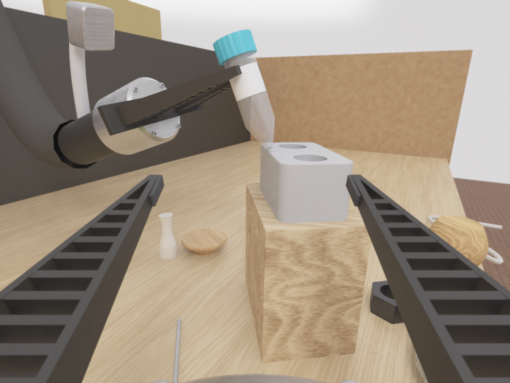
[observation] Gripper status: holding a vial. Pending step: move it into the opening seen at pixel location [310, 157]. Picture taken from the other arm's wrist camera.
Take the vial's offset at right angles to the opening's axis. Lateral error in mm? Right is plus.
-32.5 mm

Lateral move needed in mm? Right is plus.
32.5 mm

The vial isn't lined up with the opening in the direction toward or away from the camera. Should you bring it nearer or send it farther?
Nearer

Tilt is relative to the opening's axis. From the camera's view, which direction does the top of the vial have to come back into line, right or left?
Right

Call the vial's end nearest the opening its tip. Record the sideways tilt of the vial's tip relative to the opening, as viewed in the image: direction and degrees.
Right, 20°

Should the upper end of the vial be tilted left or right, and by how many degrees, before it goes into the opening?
Right, 20 degrees
